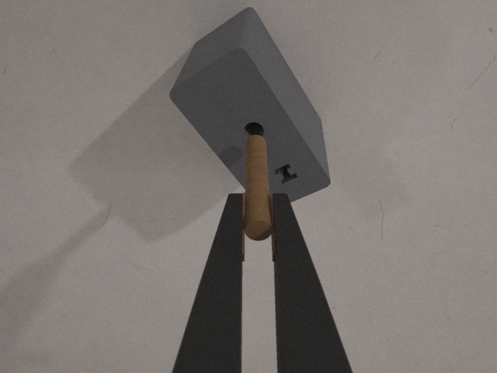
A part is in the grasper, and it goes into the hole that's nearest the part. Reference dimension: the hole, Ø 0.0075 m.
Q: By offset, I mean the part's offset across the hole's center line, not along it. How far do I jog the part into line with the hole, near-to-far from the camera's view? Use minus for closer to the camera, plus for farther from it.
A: -1.5 mm
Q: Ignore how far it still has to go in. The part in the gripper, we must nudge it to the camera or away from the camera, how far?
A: To the camera, 1.5 mm.
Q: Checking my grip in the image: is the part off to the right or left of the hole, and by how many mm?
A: Right, 1.2 mm
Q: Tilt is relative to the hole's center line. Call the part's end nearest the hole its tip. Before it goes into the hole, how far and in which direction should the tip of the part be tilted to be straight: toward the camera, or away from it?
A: 4° toward the camera
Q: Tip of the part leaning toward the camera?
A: No
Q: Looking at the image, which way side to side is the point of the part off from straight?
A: Left
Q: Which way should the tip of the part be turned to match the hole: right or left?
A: Right
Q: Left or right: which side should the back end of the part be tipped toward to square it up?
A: Left
